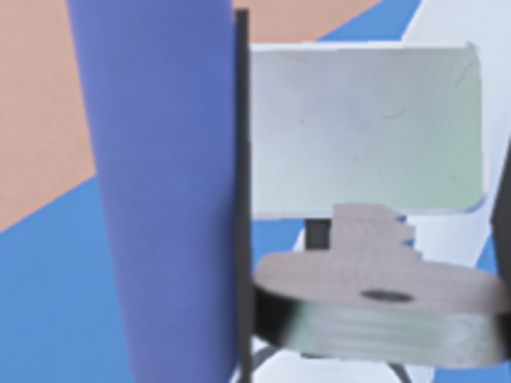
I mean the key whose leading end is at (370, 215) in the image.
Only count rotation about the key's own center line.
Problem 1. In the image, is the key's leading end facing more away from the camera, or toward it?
away
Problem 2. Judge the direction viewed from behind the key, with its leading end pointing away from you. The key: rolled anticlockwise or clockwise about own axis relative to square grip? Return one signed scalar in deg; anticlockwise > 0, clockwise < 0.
-6
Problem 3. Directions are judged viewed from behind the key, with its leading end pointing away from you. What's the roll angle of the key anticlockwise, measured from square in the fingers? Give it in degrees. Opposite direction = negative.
-6
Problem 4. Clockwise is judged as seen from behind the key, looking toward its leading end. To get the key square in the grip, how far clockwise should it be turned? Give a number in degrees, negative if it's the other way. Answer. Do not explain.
-6
